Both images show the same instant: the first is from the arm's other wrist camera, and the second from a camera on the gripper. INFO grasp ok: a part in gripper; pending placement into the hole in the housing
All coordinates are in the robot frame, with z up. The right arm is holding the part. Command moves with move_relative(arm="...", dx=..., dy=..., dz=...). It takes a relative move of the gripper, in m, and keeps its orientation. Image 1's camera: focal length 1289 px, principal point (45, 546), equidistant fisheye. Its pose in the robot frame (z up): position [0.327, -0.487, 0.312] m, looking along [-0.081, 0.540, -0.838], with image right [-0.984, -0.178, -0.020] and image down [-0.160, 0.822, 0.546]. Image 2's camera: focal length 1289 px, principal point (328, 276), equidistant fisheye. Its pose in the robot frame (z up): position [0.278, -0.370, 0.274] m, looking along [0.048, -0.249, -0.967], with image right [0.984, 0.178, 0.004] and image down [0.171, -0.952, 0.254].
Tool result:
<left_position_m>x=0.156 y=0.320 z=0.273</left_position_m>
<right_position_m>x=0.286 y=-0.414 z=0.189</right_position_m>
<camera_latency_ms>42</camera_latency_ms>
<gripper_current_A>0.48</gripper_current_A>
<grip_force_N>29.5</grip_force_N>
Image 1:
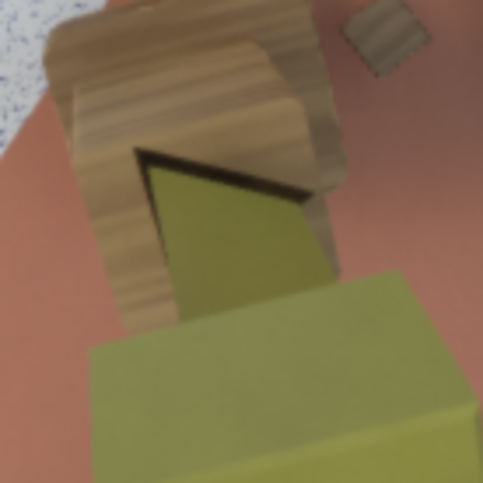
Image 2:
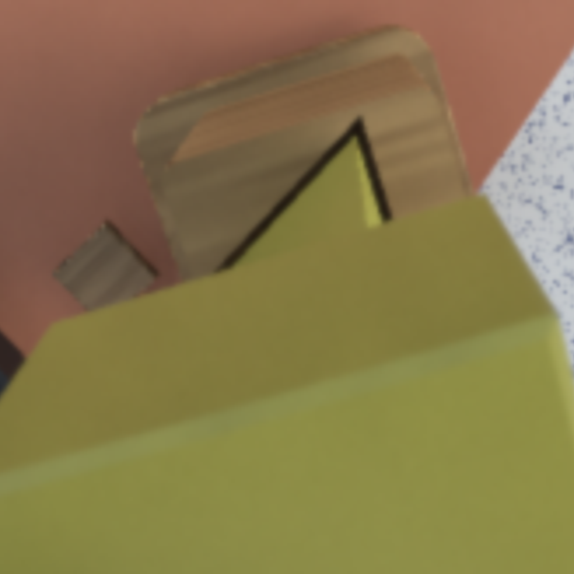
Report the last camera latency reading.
42 ms
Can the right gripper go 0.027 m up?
move_relative(arm="right", dx=0.000, dy=0.000, dz=0.027)
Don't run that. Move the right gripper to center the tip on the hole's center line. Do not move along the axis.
move_relative(arm="right", dx=0.000, dy=-0.001, dz=0.000)
